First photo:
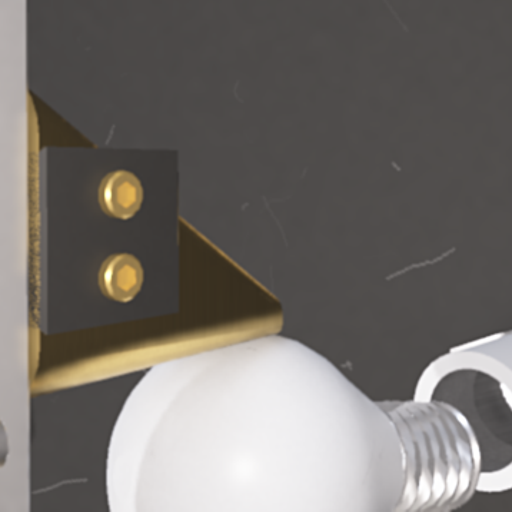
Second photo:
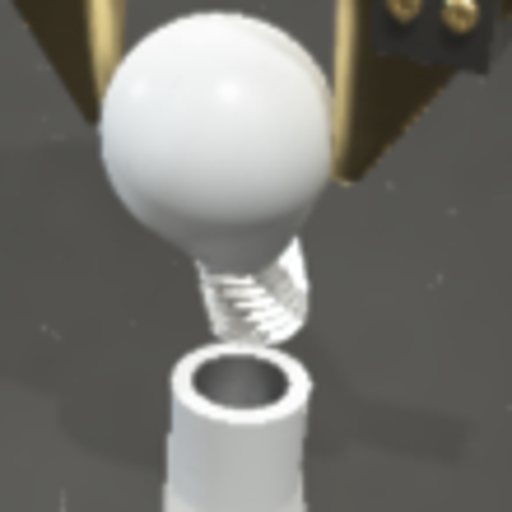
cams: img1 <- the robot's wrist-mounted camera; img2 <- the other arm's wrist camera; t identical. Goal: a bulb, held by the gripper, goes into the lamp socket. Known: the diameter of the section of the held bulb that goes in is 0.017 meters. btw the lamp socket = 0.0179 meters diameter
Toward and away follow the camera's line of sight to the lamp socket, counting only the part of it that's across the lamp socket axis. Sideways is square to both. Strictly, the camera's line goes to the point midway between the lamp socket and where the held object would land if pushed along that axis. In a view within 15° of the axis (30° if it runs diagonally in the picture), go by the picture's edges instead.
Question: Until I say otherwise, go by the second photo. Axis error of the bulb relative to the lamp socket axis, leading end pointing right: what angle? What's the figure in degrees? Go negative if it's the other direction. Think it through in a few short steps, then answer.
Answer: Leading end at (260, 316)
50 mm back along its center line: (205, 71)
If it were straight, that would be at (276, 42)
The difference has a component of 69.5 px left
At about 6.58 px/mm, that's 69.5 / 6.58 = 10.6 mm
Its tail end leans asin(10.6 / 50) = 12° that way, so its leading end points right
So: 12
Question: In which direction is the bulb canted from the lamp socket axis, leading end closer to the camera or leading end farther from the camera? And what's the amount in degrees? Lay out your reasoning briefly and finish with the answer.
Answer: If it were straight, the bulb would be seen about 58° from end-on
It's seen about 49° from end-on
Its tail end leans 58 - 49 = 9° closer to the camera, so its leading end points farther from the camera
So: farther, 9°
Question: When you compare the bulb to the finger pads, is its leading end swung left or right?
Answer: right
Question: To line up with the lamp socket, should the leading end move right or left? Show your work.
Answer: Leading end at (260, 316), lamp socket at (240, 381)
Gap along the axis ≈ 13.4 mm
Pushed straight in, it lands at (255, 381)
Its miss has a component of 14.6 px right
Scale that way ≈ 5.73 px/mm
Offset = 14.6 / 5.73 = 2.5 mm
So: left
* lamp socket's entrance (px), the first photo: (474, 420)
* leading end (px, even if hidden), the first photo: (442, 454)
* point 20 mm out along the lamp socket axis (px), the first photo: (413, 449)
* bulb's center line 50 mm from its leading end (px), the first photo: (169, 474)
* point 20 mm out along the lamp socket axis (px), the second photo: (247, 283)
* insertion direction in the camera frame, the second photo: [0.02, 0.80, 0.60]
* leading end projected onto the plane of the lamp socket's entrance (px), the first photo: (481, 434)
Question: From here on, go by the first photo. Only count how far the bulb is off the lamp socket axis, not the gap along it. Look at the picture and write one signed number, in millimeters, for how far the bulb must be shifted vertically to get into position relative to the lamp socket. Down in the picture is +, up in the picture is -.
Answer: -2.6 mm
